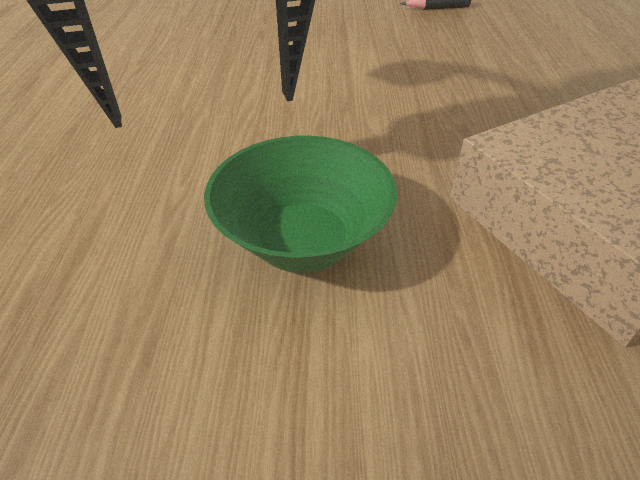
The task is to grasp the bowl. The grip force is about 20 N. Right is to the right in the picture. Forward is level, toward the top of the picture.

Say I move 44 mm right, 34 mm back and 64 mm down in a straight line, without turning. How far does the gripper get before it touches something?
About 31 mm
